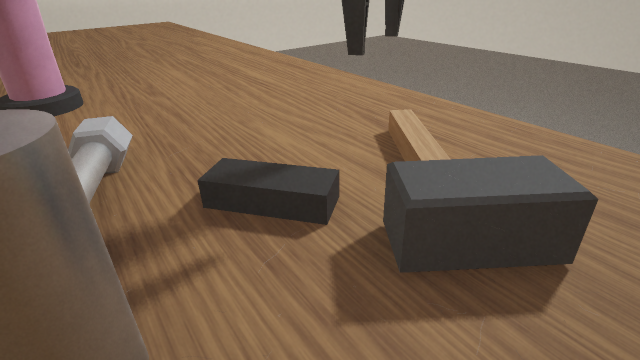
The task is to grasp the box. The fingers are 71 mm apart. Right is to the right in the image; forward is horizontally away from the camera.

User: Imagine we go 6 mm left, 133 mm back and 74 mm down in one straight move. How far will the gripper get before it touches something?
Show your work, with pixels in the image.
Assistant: Path of the gripper's tip: (375, 44) to (392, 254)
Height above the table: 102 mm to 28 mm
After 118 mm, a finger hits the mallet at (411, 163).
Answer: About 118 mm
